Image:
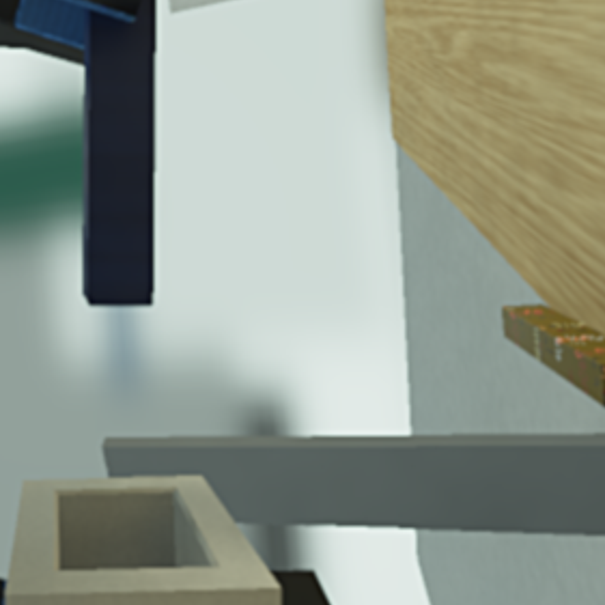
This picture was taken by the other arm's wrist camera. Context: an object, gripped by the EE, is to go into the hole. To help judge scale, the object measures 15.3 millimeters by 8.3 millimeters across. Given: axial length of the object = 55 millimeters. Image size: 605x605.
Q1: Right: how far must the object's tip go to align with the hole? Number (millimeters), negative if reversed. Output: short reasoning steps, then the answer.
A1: Leading end at (114, 300), hole at (124, 522)
Gap along the axis ≈ 25.9 mm
Pushed straight in, it lands at (119, 494)
Its miss has a component of 4.4 px left
Scale that way ≈ 7.93 px/mm
Offset = 4.4 / 7.93 = 0.6 mm
Answer: 0.6
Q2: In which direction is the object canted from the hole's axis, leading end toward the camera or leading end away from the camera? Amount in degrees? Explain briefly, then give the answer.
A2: Leading end at (114, 300)
30 mm back along its center line: (116, 79)
If it were straight, that would be at (109, 81)
The difference has a component of 2.7 px toward the camera
At about 2.12 px/mm, that's 2.7 / 2.12 = 1.3 mm
Its back end leans asin(1.3 / 30) = 2° that way, so its leading end points away from the camera
Answer: 2° away
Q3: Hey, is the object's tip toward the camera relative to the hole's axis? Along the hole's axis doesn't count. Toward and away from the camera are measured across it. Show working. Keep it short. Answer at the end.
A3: Leading end at (114, 300), hole at (124, 522)
Gap along the axis ≈ 25.9 mm
Pushed straight in, it lands at (119, 494)
Its miss has a component of 27.6 px away from the camera
Scale that way ≈ 2.92 px/mm
Offset = 27.6 / 2.92 = 9.5 mm
Answer: no
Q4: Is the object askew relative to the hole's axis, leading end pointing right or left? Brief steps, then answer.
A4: Leading end at (114, 300)
30 mm back along its center line: (116, 79)
If it were straight, that would be at (109, 81)
The difference has a component of 7.1 px right
At about 7.36 px/mm, that's 7.1 / 7.36 = 1.0 mm
Its back end leans asin(1.0 / 30) = 2° that way, so its leading end points left
Answer: left
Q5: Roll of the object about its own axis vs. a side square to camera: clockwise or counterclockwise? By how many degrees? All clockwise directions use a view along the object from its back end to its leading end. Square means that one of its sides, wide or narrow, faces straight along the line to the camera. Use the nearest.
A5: 5° counterclockwise
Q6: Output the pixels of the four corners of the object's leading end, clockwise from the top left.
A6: (81, 295), (138, 296), (154, 307), (87, 306)
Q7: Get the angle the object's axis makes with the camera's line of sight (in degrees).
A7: 85
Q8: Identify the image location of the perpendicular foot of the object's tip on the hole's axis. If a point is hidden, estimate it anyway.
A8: (119, 304)
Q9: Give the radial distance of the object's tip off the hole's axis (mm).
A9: 9.5
